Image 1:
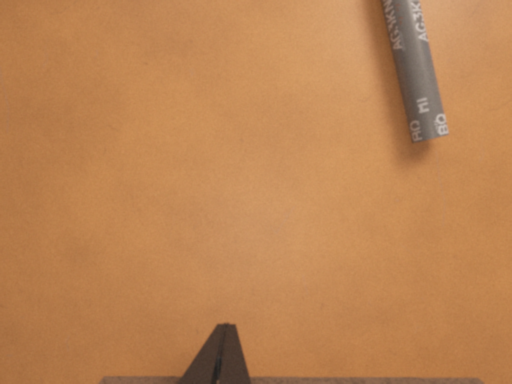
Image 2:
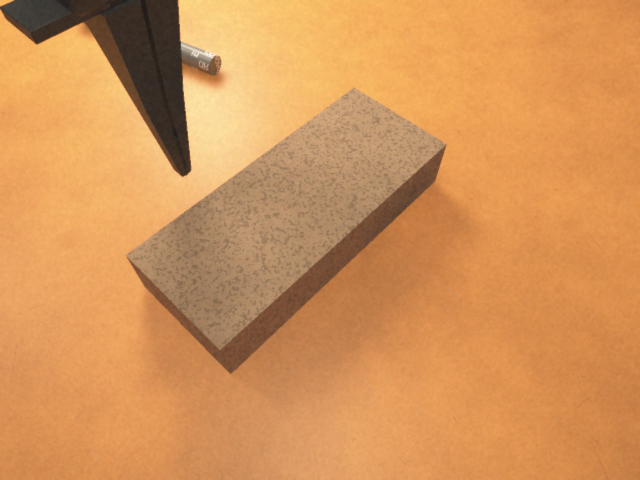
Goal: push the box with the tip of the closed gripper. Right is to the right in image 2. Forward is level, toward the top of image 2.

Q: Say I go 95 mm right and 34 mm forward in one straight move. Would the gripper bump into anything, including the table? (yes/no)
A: yes
